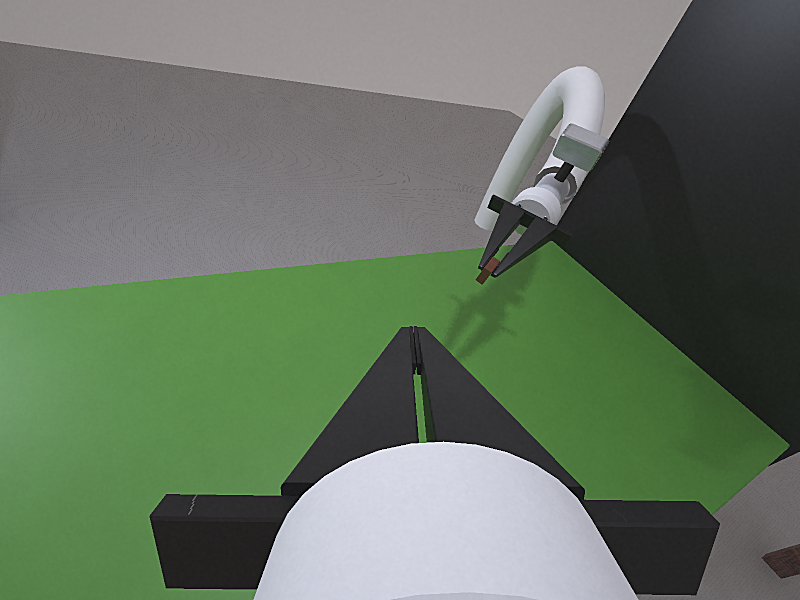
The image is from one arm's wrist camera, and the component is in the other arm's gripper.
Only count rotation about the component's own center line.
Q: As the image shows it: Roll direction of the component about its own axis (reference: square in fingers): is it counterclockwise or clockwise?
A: Clockwise

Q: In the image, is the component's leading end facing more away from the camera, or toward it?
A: Toward

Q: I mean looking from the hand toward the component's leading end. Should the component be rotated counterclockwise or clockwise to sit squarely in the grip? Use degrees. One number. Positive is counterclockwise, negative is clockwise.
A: -9.0
